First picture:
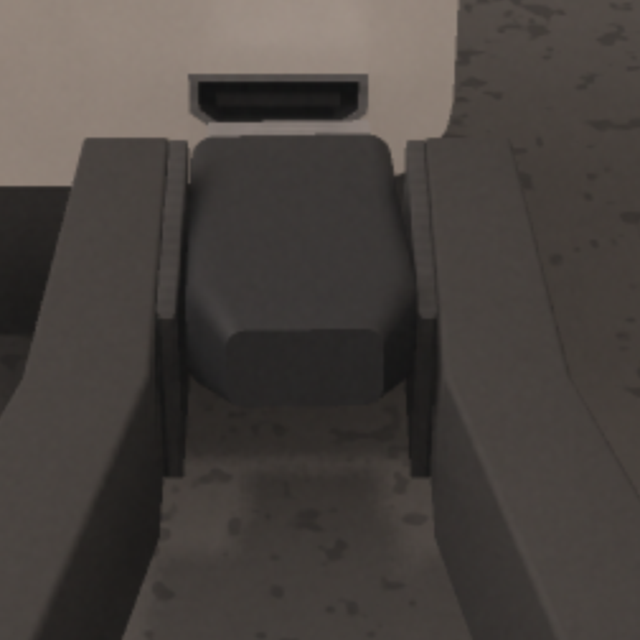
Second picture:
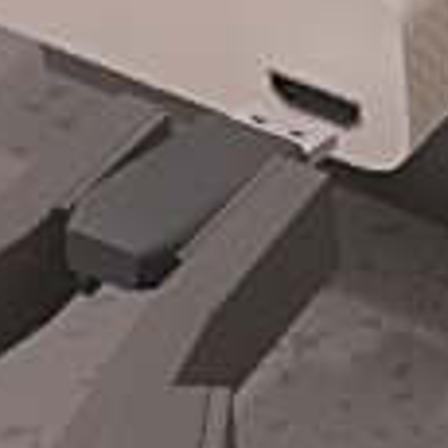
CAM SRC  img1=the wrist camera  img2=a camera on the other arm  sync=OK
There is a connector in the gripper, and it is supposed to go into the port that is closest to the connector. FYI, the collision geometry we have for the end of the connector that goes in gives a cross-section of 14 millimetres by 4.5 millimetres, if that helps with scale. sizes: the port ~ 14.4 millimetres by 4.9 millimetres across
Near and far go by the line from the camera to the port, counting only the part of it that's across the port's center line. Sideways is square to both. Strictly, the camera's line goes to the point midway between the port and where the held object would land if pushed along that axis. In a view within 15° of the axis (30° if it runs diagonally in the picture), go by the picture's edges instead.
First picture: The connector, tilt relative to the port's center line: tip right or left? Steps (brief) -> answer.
Tip at (288, 144)
30 mm back along its center line: (298, 288)
If it were straight, that would be at (286, 369)
The difference has a component of 10.9 px right
At about 13.17 px/mm, that's 10.9 / 13.17 = 0.8 mm
Its rear end leans asin(0.8 / 30) = 2° that way, so its tip points left
So: left
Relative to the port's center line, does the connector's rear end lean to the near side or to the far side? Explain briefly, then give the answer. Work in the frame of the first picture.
Tip at (288, 144)
30 mm back along its center line: (298, 288)
If it were straight, that would be at (286, 369)
The difference has a component of 73.6 px to the near side
At about 10.17 px/mm, that's 73.6 / 10.17 = 7.2 mm
Its rear end leans asin(7.2 / 30) = 14° that way, so its tip points to the far side
So: near side
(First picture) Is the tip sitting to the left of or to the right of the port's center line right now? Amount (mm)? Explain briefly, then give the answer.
Tip at (288, 144), port at (278, 104)
Gap along the axis ≈ 6.3 mm
Pushed straight in, it lands at (288, 103)
Its miss has a component of 9.8 px right
Scale that way ≈ 11.13 px/mm
Offset = 9.8 / 11.13 = 0.9 mm
So: 0.9 mm right
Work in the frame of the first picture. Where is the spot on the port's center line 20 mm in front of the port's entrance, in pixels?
(276, 240)
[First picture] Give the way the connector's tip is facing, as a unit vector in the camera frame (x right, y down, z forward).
[-0.03, -0.40, 0.91]
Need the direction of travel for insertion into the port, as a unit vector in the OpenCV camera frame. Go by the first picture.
[0.00, -0.61, 0.79]
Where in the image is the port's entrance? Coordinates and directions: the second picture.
(315, 102)
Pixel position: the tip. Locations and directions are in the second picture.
(294, 129)
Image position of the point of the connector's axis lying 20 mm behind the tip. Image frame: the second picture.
(209, 187)
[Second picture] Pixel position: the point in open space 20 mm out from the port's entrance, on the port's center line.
(231, 185)
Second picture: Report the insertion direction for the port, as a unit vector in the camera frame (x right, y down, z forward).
[0.53, -0.66, 0.53]
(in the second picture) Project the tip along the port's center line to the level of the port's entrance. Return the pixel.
(321, 103)
